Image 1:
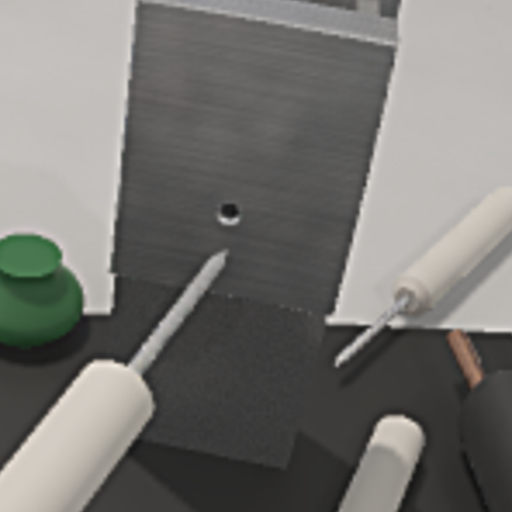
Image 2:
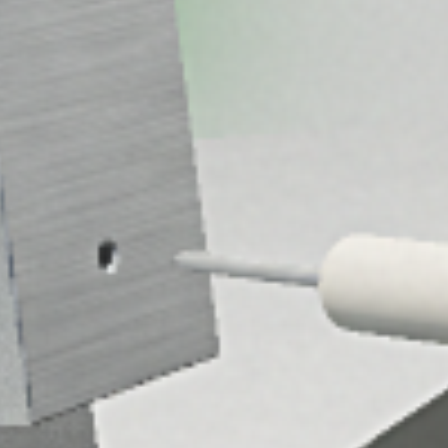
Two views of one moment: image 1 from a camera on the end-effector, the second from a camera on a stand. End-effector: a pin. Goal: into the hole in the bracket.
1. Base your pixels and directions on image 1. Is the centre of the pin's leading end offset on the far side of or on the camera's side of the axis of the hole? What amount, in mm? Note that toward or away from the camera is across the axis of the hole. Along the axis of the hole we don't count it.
0.6 mm to the far side
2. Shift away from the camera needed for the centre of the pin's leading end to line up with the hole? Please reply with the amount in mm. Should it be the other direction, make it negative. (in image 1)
-0.6
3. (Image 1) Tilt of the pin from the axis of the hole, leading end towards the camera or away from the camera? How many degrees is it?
2° towards
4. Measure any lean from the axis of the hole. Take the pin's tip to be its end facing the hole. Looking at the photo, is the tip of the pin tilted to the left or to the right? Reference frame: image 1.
To the right.
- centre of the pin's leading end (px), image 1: (225, 250)
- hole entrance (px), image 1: (229, 213)
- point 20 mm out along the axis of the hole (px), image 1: (212, 301)
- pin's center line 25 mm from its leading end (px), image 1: (143, 358)
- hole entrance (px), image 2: (108, 256)
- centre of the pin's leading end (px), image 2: (170, 259)
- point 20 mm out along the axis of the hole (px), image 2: (257, 252)
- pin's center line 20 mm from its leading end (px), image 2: (283, 273)
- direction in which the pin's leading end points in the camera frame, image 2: [-0.64, -0.05, 0.77]
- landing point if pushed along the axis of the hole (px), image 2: (111, 260)
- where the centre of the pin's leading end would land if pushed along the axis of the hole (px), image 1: (232, 217)
